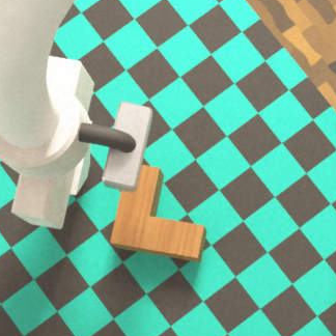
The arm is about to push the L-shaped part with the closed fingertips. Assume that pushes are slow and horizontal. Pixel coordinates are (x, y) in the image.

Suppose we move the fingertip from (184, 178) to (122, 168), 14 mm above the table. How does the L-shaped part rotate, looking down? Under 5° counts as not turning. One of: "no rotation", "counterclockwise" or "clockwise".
counterclockwise

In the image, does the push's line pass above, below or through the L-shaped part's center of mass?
Above it

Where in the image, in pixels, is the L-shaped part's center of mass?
(152, 220)

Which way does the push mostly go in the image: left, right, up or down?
left
